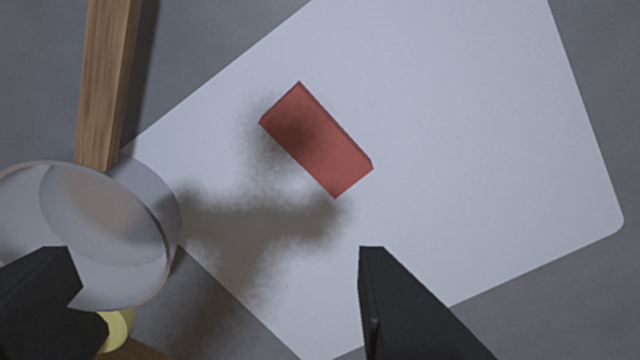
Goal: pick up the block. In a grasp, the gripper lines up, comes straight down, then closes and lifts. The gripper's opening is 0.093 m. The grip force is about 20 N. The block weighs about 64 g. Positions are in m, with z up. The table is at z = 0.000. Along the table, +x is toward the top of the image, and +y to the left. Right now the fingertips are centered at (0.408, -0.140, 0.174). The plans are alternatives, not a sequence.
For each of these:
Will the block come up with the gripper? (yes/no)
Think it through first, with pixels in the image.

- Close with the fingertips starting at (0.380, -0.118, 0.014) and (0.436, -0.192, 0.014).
Open fingertips: (250, 158) and (347, 85)
Their height above the table: 0.014 m
Way in: clear.
The fingers overlap it by 0.007 m from their tips.
Width at the pads: 0.041 m
Once gripped, the pads press on it about 5° from head-on.
Weight: about 64 g
Center of mass: (317, 142), 0.023 m horizontally from the middle of where it's gripped
The pads can hold that.
Answer: yes

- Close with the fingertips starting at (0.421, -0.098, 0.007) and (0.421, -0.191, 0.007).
Open fingertips: (221, 104) and (344, 103)
Their height above the table: 0.007 m
Way in: clear.
The fingers overlap it by 0.014 m from their tips.
They meet a corner or a slope.
That's too steep for friction to hold.
Answer: no

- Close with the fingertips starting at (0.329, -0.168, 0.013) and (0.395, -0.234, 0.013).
Open fingertips: (314, 213) and (399, 140)
Their height above the table: 0.013 m
Way in: clear.
The fingers overlap it by 0.008 m from their tips.
Width at the pads: 0.039 m
Once gripped, the pads press on it head-on.
Weight: about 64 g
Center of mass: (317, 142), 0.040 m horizontally from the middle of where it's gripped
The pads can hold that.
Answer: yes

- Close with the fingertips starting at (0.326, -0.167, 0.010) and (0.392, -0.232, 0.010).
Open fingertips: (313, 213) and (396, 141)
Their height above the table: 0.010 m
Way in: clear.
The fingers overlap it by 0.011 m from their tips.
Width at the pads: 0.040 m
Once gripped, the pads press on it head-on.
Weight: about 64 g
Center of mass: (317, 142), 0.041 m horizontally from the middle of where it's gripped
The pads can hold that.
Answer: yes

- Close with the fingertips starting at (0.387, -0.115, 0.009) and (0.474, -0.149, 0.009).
Open fingertips: (247, 147) and (284, 27)
Their height above the table: 0.009 m
Way in: clear.
The fingers overlap it by 0.012 m from their tips.
They meet a corner or a slope.
That's too steep for friction to hold.
Answer: no

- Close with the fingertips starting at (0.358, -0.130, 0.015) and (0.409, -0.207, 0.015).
Open fingertips: (267, 183) and (366, 122)
Their height above the table: 0.015 m
Way in: clear.
The fingers overlap it by 0.006 m from their tips.
Width at the pads: 0.041 m
Once gripped, the pads press on it head-on.
Weight: about 64 g
Center of mass: (317, 142), 0.006 m horizontally from the middle of where it's gripped
The pads can hold that.
Answer: yes
